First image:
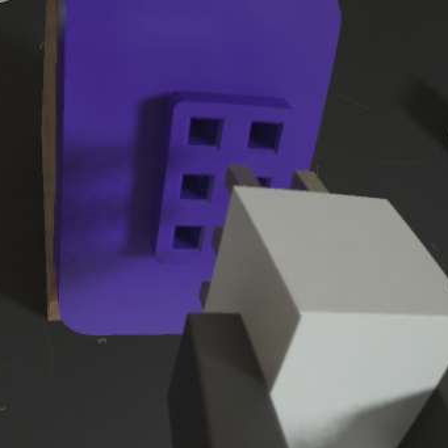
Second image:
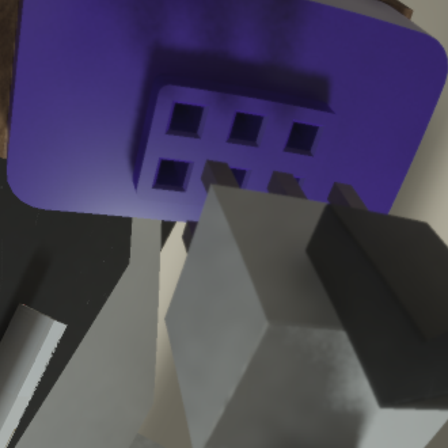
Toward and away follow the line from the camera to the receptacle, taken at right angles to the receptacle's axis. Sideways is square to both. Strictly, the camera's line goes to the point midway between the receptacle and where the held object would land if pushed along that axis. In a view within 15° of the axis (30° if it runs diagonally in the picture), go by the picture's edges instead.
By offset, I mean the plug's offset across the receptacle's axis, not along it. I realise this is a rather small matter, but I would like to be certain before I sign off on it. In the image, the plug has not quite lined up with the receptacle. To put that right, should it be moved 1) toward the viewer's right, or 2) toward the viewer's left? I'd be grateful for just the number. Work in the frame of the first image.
2
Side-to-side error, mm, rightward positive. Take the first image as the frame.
0.8 mm
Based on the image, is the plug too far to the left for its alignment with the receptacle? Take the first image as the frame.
No
